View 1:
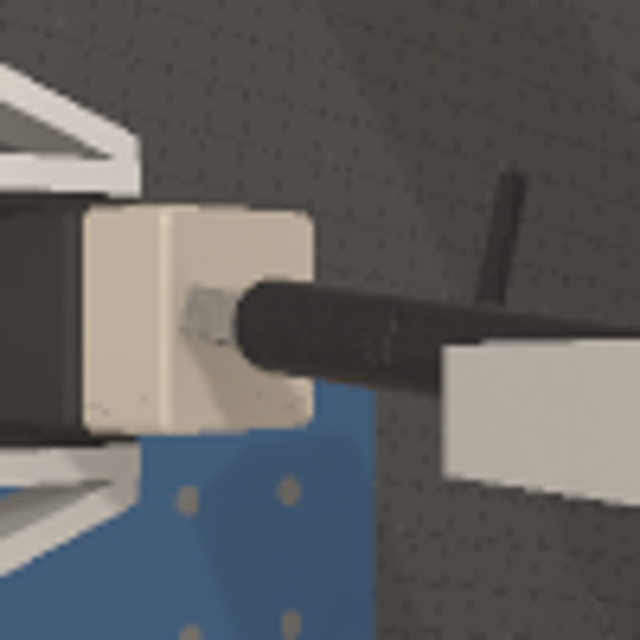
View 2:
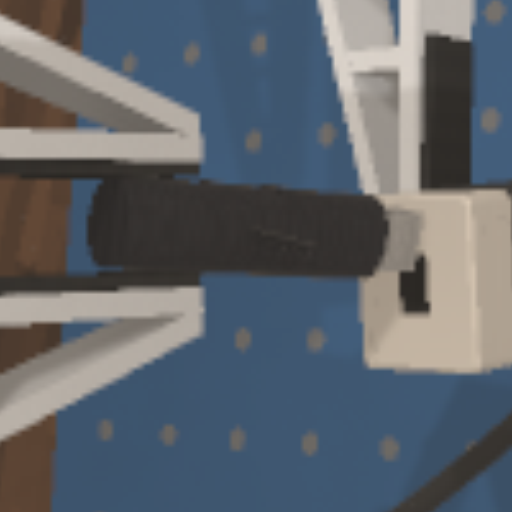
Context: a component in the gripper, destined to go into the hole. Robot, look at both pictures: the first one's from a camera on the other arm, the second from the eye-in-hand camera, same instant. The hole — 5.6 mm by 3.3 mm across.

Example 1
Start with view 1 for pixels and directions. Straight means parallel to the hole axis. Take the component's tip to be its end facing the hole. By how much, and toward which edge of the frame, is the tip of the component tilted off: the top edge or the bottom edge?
6° toward the top edge

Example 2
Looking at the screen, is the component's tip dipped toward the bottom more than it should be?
No

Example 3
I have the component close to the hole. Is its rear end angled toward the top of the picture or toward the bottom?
Bottom

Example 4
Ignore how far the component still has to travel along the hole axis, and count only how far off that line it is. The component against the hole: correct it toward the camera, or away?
away

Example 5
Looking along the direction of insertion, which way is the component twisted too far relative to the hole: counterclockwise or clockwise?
clockwise

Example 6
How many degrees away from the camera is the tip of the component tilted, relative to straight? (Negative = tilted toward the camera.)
8°

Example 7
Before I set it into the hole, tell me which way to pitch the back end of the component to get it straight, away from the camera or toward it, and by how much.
Away from the camera by 8°

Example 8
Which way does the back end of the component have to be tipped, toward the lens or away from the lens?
Away from the lens

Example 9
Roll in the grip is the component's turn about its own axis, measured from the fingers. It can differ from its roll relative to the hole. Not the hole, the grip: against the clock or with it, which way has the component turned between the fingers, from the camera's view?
with

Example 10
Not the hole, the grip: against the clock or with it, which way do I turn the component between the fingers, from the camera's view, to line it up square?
against
